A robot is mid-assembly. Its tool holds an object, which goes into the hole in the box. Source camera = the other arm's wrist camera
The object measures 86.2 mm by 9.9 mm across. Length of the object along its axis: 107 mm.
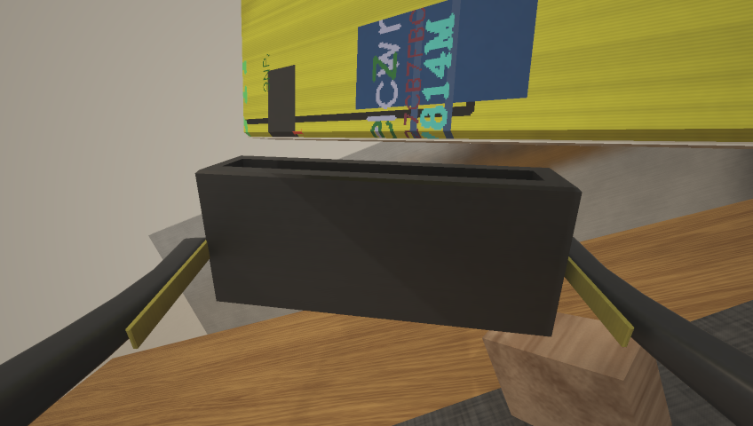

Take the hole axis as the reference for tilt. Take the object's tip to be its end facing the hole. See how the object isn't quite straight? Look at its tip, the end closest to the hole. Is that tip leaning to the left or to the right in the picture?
Left

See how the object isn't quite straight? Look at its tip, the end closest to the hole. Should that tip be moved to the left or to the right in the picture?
Right

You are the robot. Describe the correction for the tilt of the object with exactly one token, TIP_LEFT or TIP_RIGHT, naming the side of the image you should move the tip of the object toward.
TIP_RIGHT

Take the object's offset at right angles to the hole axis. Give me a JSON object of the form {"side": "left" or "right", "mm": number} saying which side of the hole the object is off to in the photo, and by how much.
{"side": "right", "mm": 3.5}

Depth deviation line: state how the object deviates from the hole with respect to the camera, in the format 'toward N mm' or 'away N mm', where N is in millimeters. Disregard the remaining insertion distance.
toward 39.3 mm

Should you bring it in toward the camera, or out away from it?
Out away from it

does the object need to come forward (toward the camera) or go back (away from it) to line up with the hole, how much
back, 39.3 mm

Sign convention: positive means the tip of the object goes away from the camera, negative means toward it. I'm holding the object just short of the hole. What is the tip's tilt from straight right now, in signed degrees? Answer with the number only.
-9
